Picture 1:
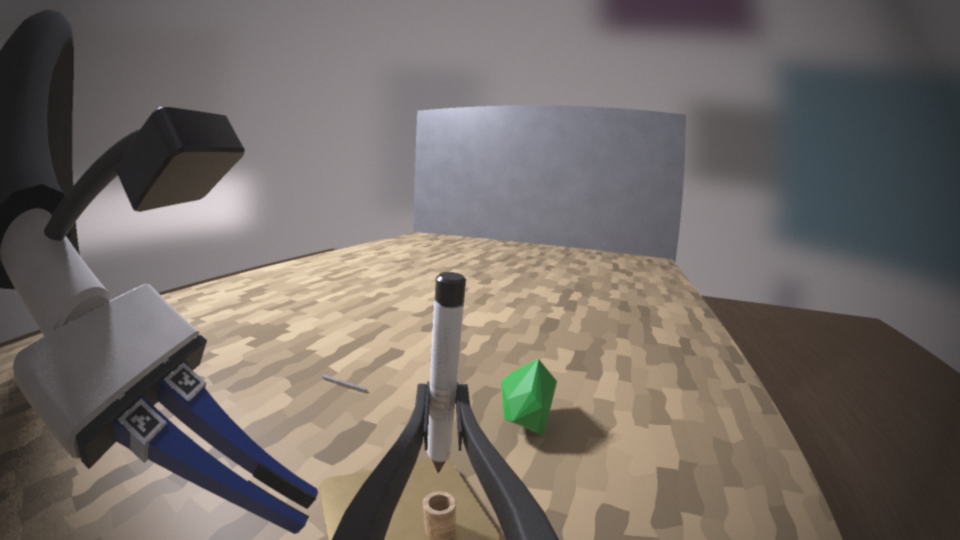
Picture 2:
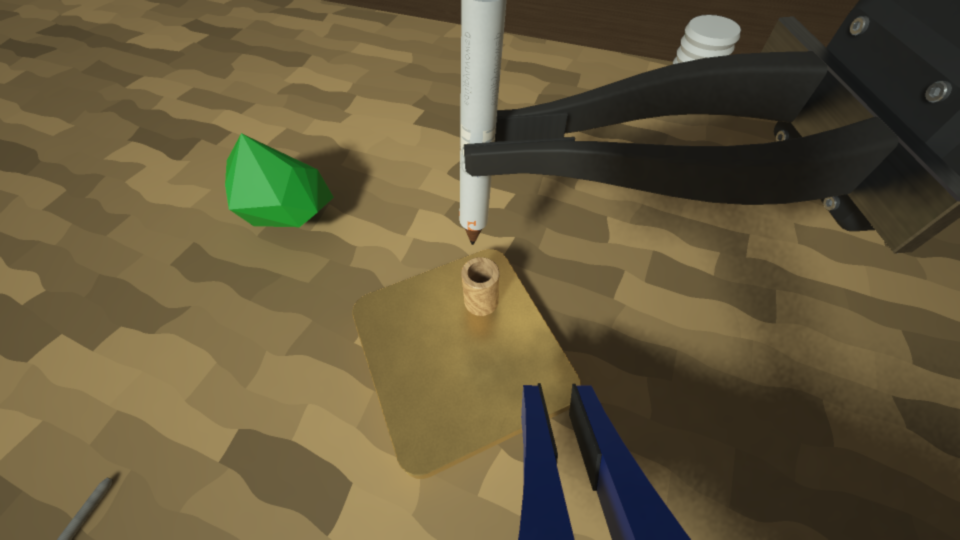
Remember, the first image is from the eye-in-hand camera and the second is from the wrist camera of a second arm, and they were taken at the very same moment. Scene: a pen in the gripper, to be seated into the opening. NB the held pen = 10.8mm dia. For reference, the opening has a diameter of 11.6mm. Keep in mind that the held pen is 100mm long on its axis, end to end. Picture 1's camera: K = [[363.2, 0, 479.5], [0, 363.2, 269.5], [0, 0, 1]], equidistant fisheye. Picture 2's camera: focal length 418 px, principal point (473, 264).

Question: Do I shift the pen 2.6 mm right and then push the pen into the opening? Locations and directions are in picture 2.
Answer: Not yet. Tilt the pen's tail end 4 deg left and 3 deg towards the camera, pivoting on its leading end. Then make that move, and guide it straight in.
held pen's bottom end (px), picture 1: (438, 472)
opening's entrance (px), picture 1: (439, 502)
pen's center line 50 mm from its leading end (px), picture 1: (442, 393)
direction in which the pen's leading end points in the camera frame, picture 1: [-0.10, 0.95, 0.29]
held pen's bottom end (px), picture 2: (472, 244)
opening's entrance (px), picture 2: (480, 272)
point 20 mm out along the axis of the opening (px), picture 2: (479, 244)
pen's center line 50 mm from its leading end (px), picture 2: (477, 138)
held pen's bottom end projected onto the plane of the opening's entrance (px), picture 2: (474, 272)
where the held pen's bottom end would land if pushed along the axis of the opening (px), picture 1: (439, 499)
